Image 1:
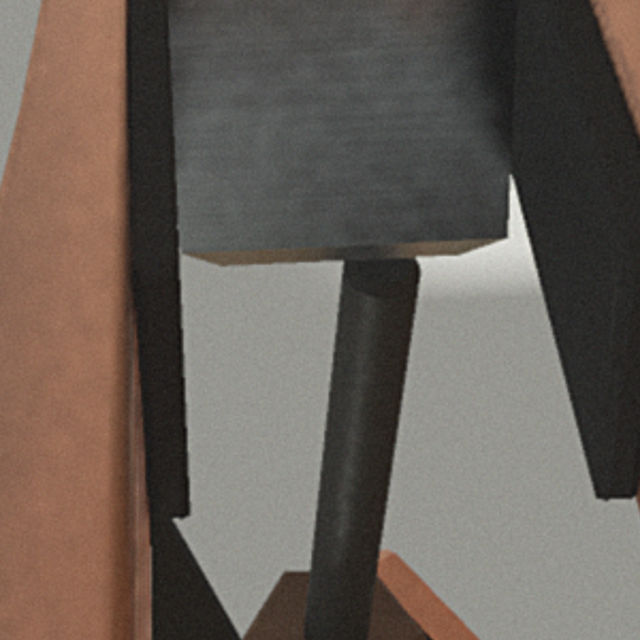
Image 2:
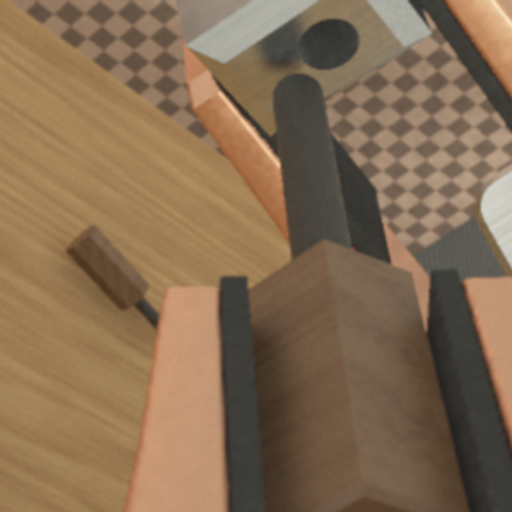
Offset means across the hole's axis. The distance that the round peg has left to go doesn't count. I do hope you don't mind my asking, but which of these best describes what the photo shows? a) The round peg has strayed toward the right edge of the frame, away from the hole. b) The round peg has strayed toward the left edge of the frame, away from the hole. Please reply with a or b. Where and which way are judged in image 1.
a

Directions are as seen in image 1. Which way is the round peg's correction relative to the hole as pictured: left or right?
Left

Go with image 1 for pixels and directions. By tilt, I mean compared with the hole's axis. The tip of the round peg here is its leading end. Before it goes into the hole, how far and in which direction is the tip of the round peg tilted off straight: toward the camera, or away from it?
16° toward the camera

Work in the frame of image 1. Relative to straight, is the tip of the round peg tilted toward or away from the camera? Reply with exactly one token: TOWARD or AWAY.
TOWARD

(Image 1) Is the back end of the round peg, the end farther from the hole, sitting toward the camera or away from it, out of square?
Away from it

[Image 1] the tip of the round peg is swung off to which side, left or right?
right

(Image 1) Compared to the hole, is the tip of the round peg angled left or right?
Right.
